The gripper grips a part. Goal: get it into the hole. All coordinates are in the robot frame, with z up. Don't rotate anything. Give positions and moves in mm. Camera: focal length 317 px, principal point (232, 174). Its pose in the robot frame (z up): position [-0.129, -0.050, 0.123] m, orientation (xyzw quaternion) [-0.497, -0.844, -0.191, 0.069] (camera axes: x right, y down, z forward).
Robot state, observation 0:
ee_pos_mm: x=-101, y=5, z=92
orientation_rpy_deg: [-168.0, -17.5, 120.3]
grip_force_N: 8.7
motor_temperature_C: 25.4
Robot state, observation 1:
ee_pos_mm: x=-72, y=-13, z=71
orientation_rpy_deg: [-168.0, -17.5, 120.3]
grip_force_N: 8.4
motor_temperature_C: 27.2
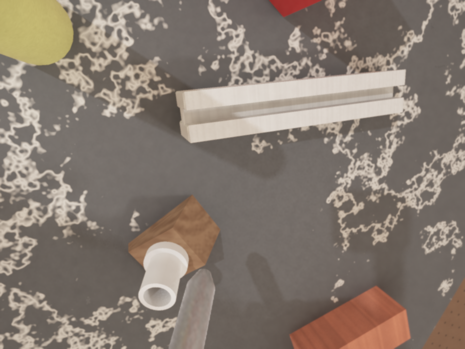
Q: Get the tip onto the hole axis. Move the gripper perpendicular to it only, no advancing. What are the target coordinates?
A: x=-53, y=-19, z=64

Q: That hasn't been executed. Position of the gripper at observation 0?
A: x=-101, y=5, z=92
